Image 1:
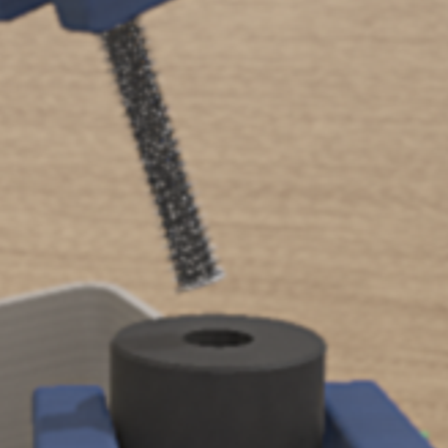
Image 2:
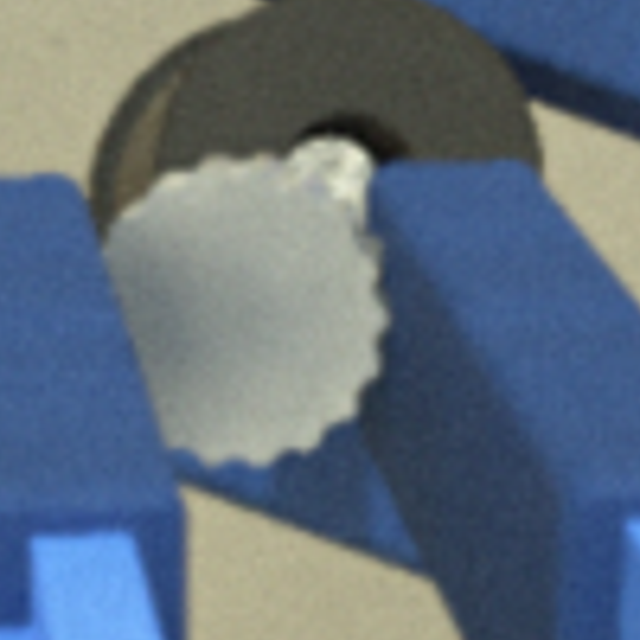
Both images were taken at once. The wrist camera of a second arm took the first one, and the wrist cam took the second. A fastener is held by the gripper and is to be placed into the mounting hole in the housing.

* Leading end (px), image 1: (200, 285)
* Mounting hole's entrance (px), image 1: (217, 338)
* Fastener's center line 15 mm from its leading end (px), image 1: (149, 124)
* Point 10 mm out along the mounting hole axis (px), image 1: (220, 228)
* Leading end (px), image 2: (329, 187)
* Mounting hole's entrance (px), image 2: (350, 176)
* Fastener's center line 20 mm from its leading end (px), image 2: (277, 257)
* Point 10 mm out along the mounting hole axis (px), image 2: (383, 159)
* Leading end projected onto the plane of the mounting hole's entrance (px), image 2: (315, 194)
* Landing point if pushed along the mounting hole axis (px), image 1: (199, 334)

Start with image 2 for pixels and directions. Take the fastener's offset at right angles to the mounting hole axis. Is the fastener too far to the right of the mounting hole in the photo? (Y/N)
N

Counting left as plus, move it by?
-2 mm

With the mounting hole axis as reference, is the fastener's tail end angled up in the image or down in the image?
Down

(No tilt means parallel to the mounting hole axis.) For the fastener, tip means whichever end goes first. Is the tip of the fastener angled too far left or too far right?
Too far right

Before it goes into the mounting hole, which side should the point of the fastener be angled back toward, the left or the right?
It should be angled back toward the left.

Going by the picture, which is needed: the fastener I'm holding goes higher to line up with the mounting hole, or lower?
higher

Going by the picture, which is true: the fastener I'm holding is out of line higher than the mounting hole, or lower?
lower

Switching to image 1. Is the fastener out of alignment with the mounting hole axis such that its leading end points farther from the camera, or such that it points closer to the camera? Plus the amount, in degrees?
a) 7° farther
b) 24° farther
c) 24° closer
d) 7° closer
d

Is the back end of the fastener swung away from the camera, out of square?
Yes
